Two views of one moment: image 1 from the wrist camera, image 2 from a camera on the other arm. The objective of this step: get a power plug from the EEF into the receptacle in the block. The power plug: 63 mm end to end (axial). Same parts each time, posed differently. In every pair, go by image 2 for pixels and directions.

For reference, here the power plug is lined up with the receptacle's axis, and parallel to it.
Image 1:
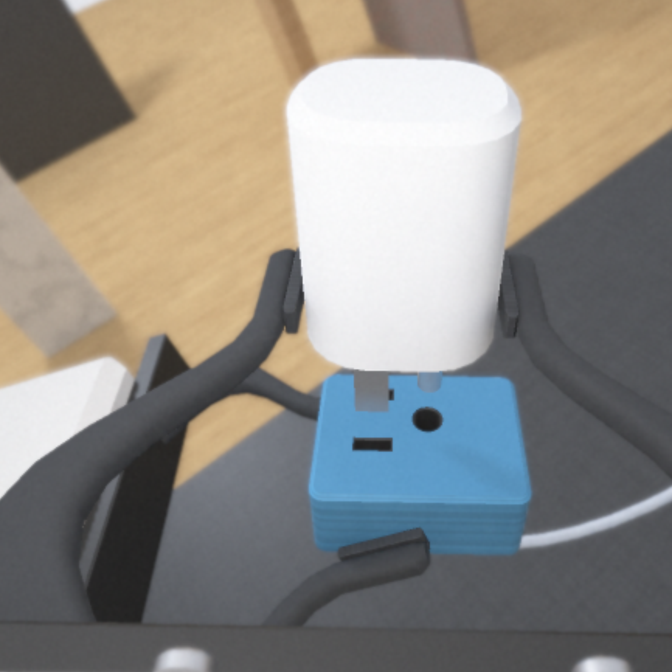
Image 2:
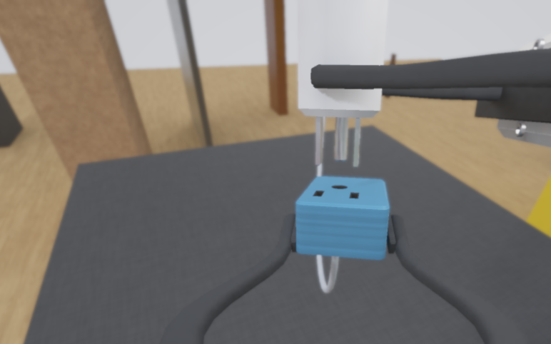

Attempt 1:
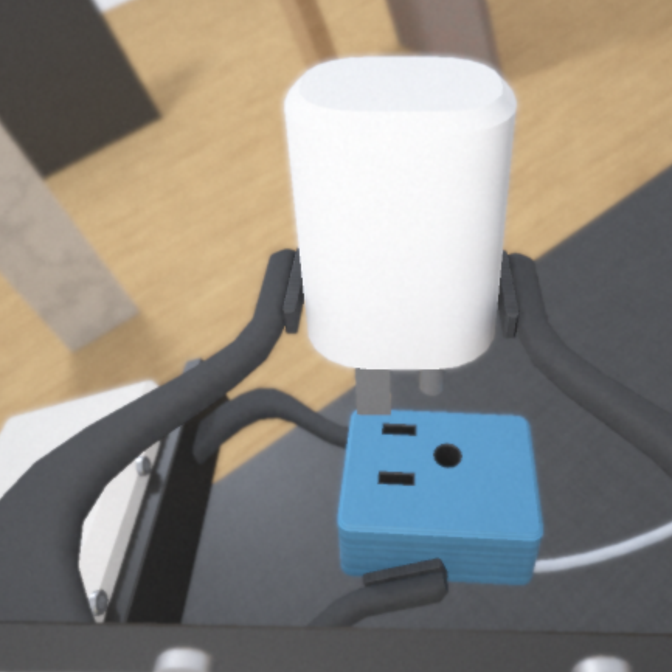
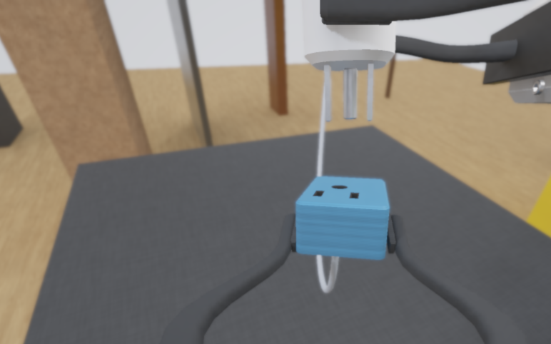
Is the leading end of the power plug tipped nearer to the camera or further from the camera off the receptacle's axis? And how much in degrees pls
Further, 1°

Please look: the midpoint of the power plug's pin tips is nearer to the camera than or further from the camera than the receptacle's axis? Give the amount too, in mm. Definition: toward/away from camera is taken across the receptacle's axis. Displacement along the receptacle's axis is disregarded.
Nearer, 4.8 mm
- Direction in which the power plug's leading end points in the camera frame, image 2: [0.02, 0.94, 0.34]
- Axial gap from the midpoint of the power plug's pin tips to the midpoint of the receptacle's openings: 25.4 mm

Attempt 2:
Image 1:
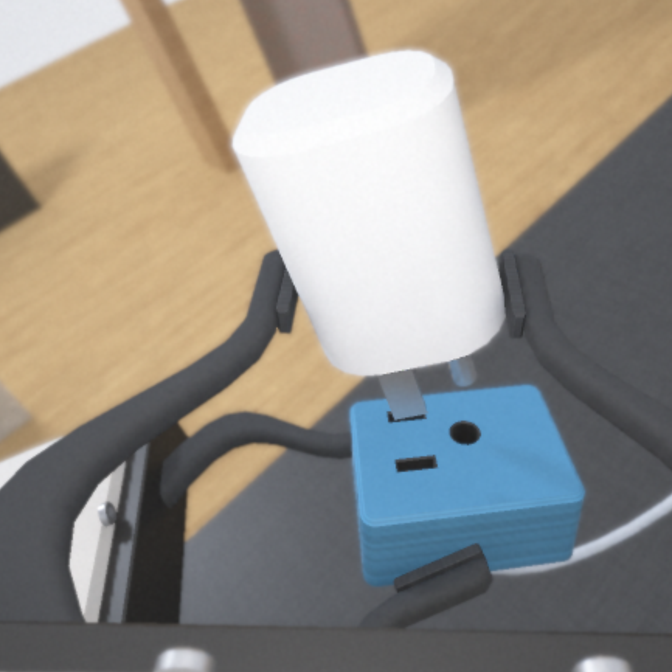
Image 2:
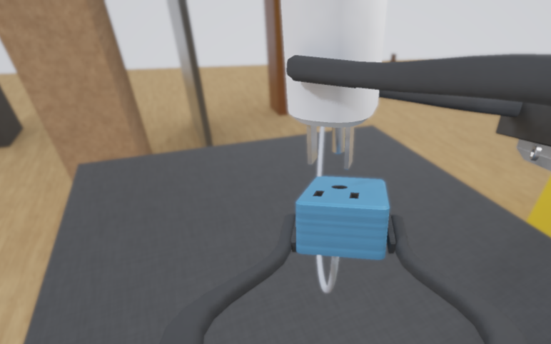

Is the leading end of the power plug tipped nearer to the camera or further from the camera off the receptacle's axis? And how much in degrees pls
Further, 15°

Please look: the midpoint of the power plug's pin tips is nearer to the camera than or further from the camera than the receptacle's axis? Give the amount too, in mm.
Further, 0.1 mm
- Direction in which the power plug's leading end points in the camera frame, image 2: [-0.01, 0.83, 0.56]
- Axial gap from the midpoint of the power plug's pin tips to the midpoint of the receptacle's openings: 12.0 mm

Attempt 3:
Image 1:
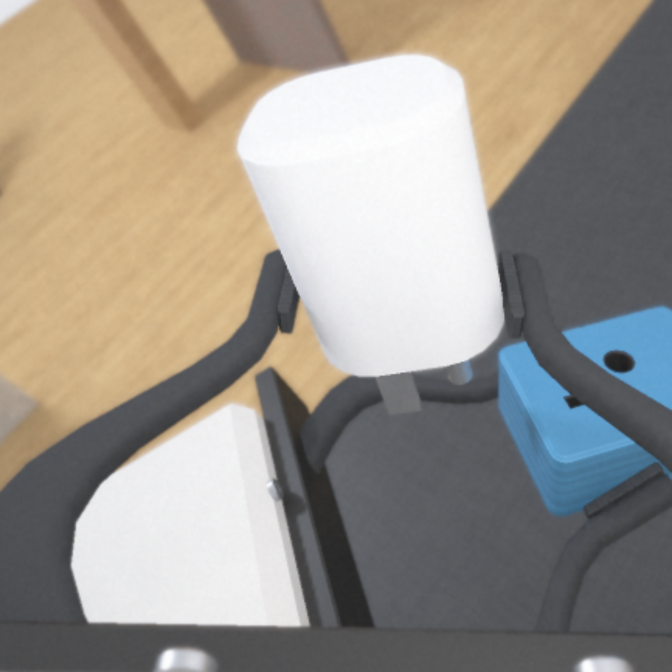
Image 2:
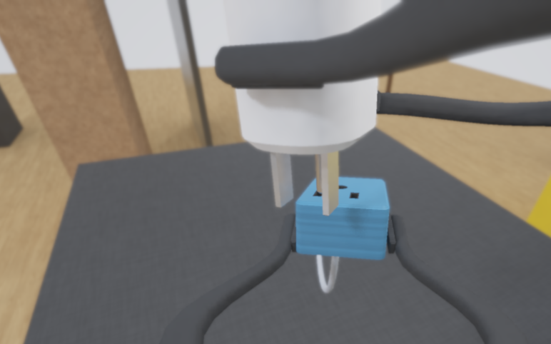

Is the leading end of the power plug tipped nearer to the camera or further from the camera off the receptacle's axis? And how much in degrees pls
Further, 7°

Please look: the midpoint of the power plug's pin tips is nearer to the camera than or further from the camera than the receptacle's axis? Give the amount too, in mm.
Nearer, 33.4 mm
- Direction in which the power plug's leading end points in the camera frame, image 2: [0.02, 0.90, 0.44]
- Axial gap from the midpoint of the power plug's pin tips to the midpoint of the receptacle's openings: 6.3 mm

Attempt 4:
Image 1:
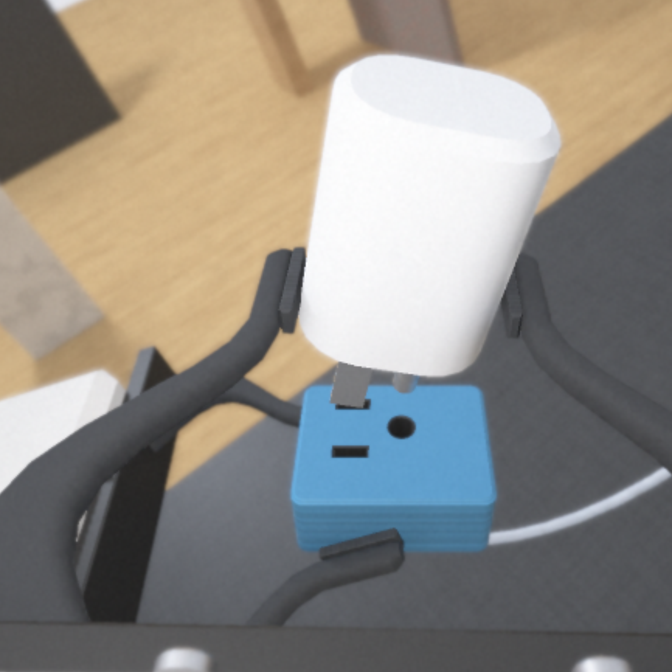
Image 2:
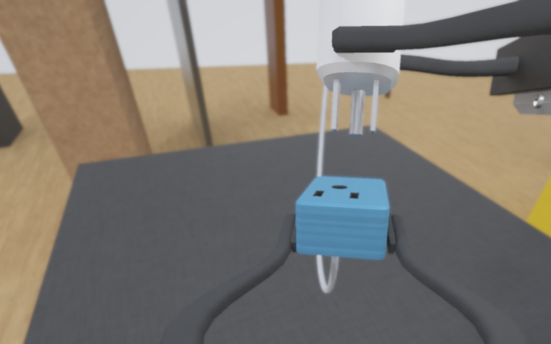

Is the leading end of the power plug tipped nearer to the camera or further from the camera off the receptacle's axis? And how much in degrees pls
Nearer, 11°

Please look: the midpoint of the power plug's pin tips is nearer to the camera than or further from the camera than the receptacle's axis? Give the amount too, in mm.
Nearer, 0.2 mm
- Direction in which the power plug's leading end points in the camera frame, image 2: [-0.06, 0.99, 0.15]
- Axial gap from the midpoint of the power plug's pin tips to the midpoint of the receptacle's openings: 20.6 mm

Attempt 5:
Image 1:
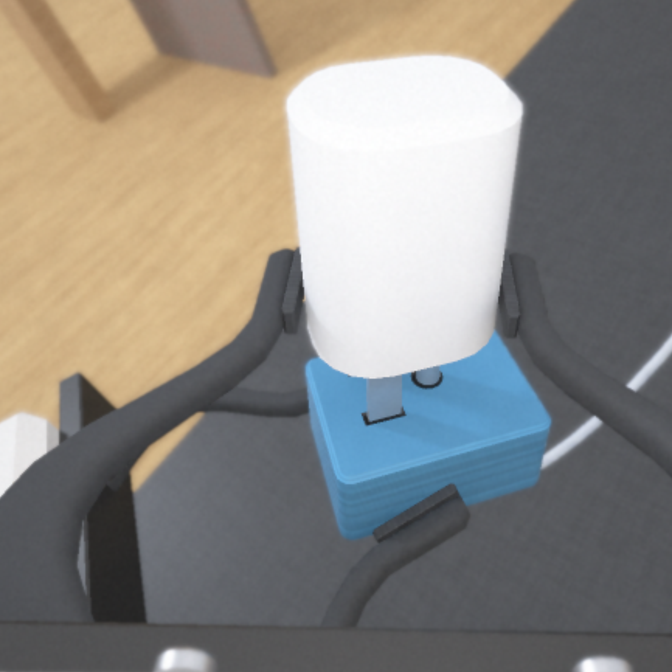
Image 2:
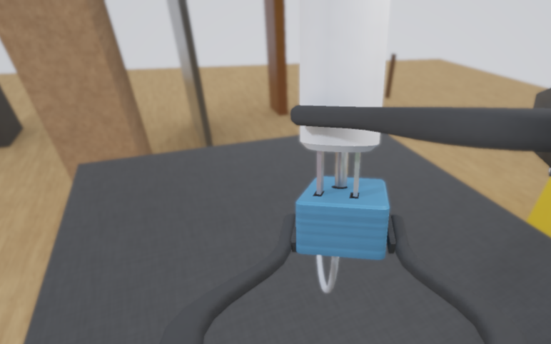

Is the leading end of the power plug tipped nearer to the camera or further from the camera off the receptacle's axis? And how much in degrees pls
0°

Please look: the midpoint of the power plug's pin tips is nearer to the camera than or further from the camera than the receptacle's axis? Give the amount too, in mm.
Nearer, 0.1 mm
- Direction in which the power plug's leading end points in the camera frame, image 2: [-0.03, 0.94, 0.33]
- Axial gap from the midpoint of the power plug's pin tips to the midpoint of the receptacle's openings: 0.2 mm
